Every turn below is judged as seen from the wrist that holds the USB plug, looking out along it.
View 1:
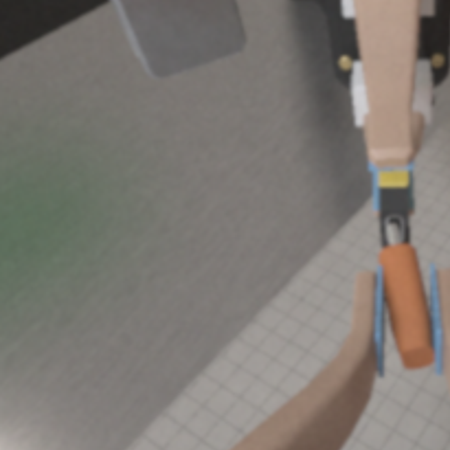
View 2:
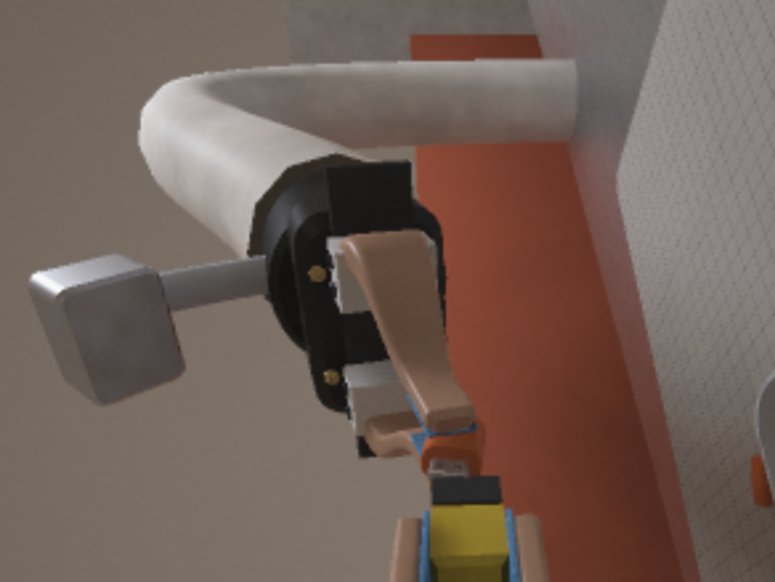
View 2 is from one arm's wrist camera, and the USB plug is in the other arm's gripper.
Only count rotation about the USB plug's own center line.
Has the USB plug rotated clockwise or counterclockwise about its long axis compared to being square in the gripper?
Counterclockwise
